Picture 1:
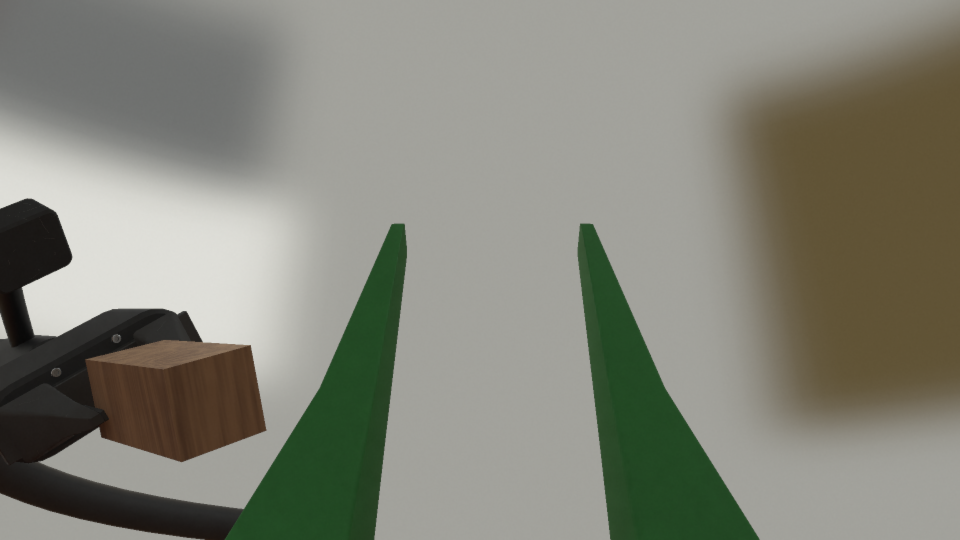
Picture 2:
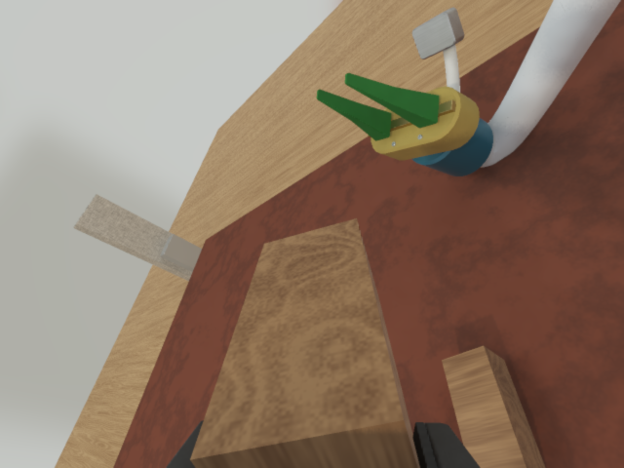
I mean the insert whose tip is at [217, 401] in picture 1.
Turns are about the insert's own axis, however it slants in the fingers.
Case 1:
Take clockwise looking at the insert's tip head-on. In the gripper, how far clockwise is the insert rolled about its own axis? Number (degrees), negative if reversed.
17
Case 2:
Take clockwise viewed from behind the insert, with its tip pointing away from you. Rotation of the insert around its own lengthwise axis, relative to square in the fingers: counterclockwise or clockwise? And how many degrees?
Counterclockwise, 17°
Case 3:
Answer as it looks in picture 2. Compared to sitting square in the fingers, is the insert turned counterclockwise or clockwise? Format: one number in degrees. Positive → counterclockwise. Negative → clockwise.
17
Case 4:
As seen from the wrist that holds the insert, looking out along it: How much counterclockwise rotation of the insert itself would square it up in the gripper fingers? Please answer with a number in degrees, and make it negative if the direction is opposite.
-17
